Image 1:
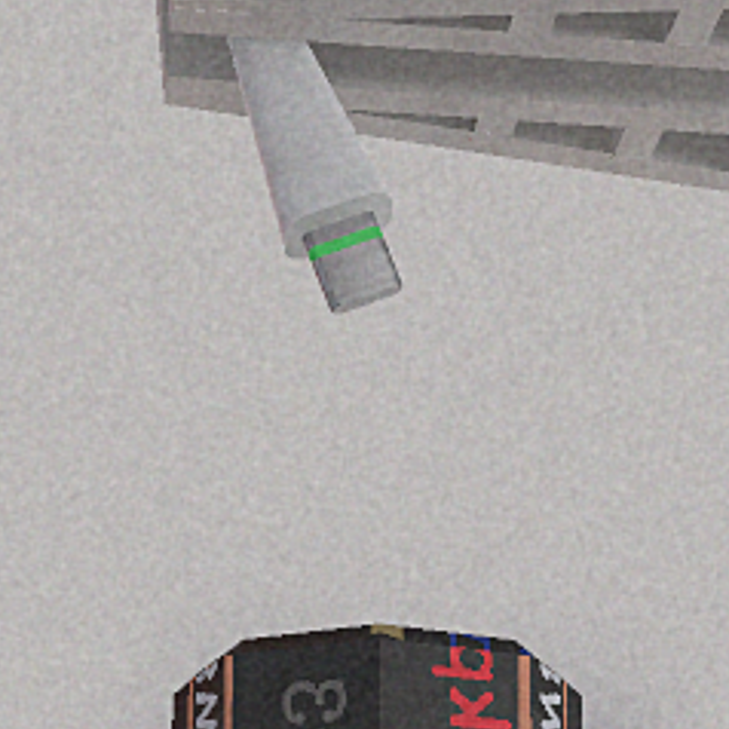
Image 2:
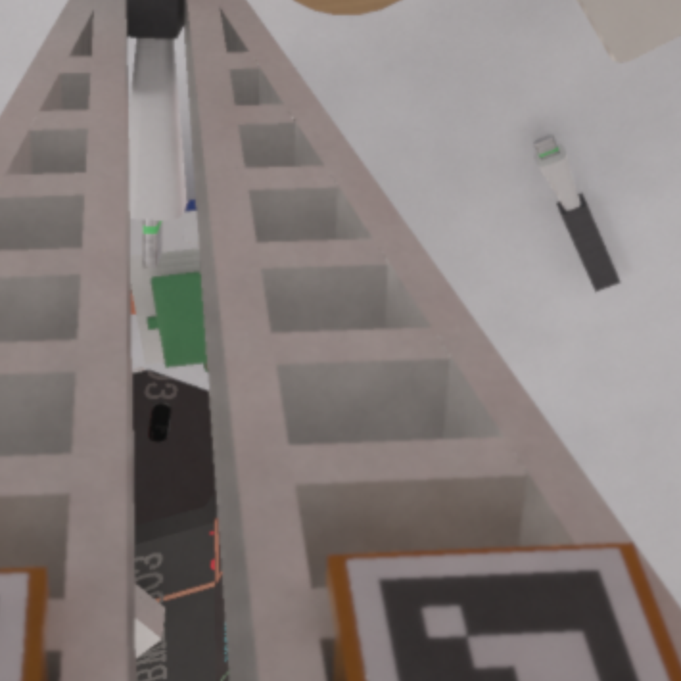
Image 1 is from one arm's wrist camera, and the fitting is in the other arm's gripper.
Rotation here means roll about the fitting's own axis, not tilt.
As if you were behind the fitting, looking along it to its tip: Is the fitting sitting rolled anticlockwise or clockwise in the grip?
Clockwise
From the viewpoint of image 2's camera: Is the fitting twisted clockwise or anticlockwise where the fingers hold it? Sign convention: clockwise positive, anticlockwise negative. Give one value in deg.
8
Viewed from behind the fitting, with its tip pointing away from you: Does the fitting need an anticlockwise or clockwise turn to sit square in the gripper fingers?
Anticlockwise
